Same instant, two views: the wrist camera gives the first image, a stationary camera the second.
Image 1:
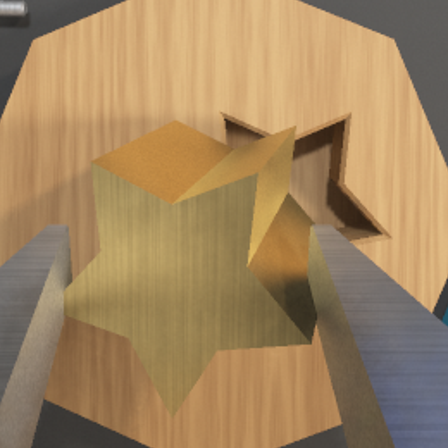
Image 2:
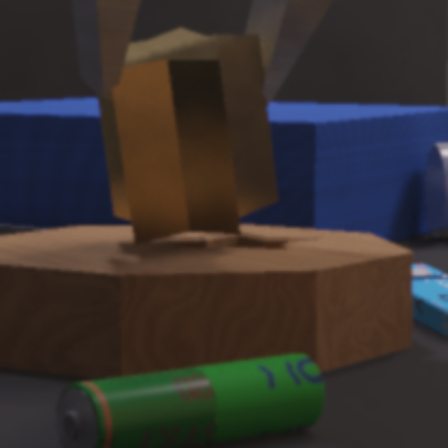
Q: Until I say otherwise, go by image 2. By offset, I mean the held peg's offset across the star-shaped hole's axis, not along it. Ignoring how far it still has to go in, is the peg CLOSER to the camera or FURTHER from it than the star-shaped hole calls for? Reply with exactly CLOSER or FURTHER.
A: CLOSER
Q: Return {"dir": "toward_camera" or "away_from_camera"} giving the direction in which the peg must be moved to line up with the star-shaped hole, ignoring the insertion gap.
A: {"dir": "away_from_camera"}
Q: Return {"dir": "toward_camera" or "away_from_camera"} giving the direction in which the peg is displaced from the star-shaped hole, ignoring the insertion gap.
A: {"dir": "toward_camera"}
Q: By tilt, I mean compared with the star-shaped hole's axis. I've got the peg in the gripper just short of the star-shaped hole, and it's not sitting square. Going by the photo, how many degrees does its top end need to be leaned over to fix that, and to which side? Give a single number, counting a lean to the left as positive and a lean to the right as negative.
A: -7°
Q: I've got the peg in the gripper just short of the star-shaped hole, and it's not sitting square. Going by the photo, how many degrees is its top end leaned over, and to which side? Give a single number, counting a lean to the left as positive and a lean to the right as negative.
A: 7°
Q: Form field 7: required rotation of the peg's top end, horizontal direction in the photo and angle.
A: Right, 7°
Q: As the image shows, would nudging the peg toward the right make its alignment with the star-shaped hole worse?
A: No
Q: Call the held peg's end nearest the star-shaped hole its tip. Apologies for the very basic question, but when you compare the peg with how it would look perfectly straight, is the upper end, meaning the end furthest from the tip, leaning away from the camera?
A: No
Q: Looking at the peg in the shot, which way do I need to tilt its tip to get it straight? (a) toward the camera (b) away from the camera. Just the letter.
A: a
